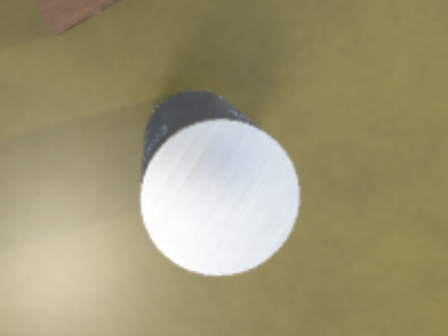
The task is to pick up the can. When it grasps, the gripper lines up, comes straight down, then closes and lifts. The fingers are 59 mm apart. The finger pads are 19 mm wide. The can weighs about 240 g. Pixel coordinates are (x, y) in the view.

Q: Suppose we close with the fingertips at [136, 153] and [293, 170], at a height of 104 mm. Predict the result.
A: It's held firmly, and lifts cleanly.
